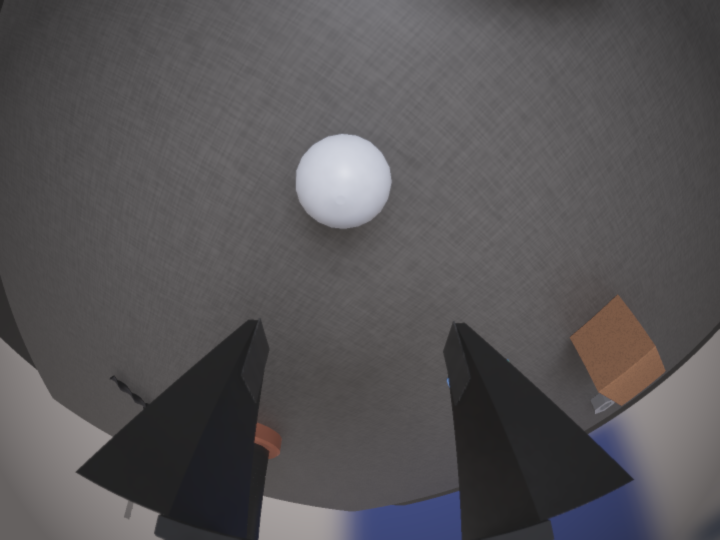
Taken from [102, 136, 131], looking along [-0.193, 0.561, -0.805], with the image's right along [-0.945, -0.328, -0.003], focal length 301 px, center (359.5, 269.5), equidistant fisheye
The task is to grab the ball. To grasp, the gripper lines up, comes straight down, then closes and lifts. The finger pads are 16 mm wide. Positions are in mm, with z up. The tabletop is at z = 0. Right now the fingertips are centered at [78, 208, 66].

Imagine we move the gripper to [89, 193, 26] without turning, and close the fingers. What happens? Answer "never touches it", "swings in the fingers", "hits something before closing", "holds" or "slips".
slips

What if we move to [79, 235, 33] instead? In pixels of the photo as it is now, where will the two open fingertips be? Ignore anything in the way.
[273, 317] and [404, 320]

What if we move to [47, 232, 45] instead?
[336, 349] and [467, 348]

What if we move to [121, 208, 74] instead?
[144, 316] and [322, 329]

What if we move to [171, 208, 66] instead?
[64, 263] and [172, 264]

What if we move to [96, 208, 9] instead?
[259, 236] and [389, 237]

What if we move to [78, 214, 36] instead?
[280, 289] and [426, 292]
